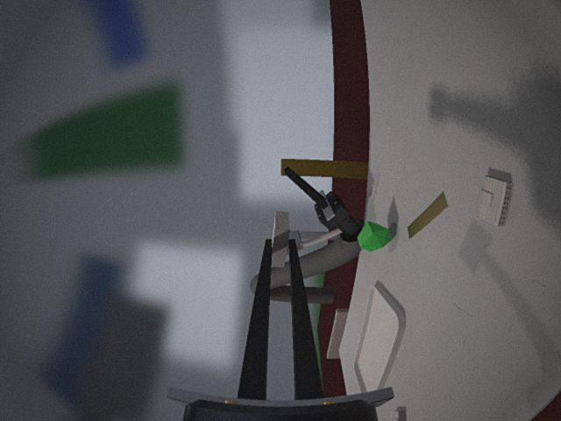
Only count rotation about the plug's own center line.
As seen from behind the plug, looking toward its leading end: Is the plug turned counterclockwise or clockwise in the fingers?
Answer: clockwise
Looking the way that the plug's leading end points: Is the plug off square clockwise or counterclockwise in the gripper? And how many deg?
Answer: 6 degrees clockwise
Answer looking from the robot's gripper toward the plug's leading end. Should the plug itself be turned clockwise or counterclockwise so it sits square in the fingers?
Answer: counterclockwise
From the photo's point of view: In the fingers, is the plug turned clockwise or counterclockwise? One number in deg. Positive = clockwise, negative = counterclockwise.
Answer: 6
